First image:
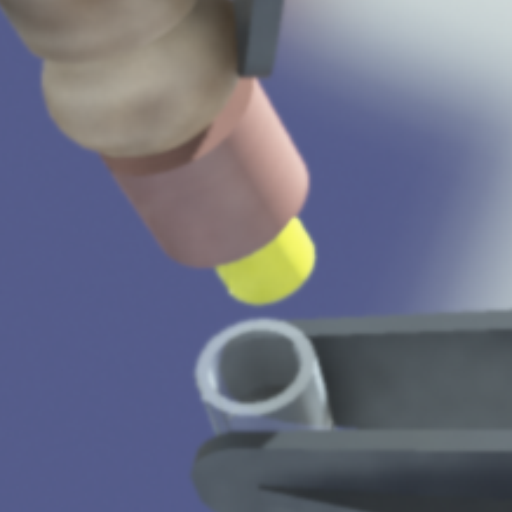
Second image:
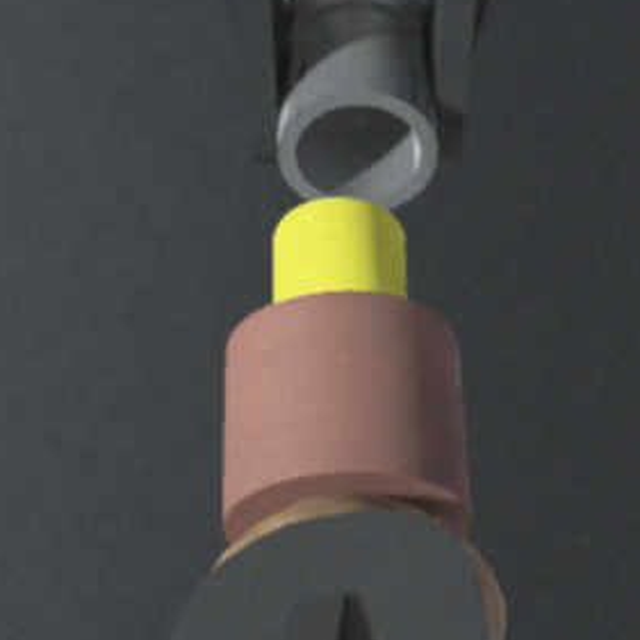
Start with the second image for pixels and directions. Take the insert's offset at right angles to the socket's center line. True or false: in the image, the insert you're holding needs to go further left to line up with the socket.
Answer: False

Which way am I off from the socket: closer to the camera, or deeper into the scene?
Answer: Closer to the camera.

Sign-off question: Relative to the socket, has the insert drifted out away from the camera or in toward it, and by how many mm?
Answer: In toward the camera, 5 mm

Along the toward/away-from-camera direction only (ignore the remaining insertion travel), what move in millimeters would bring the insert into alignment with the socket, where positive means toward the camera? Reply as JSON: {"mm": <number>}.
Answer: {"mm": -5}

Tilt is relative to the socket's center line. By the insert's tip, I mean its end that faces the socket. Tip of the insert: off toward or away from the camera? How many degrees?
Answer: Toward, 12°

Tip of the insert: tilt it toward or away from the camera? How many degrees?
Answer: Away, 12°
